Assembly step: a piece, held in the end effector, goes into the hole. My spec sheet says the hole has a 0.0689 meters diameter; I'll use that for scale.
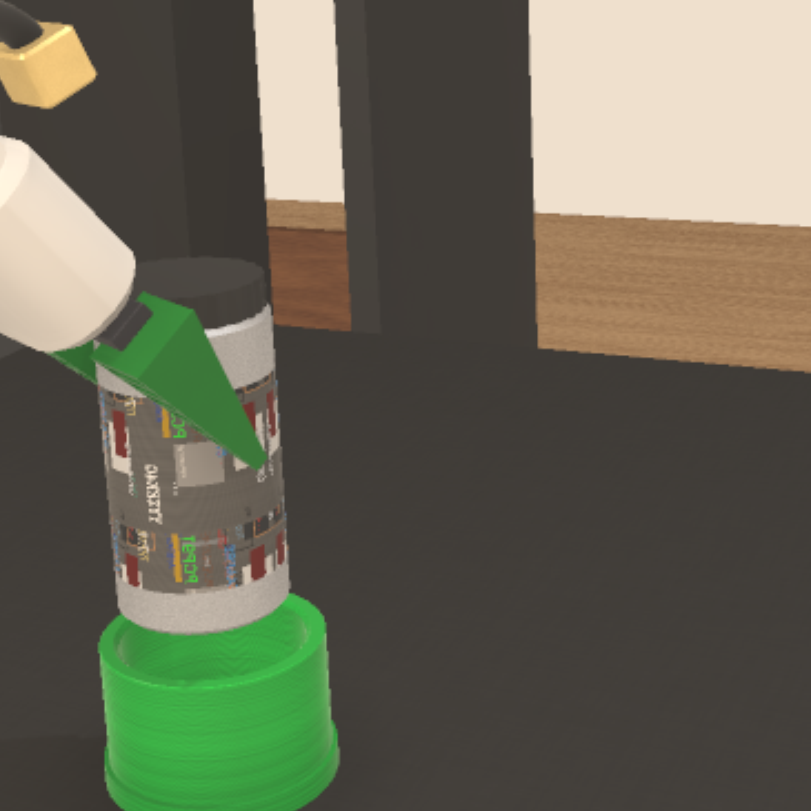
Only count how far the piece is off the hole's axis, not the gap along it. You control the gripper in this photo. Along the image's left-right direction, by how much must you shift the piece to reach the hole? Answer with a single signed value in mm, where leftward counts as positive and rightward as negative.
-2.0 mm
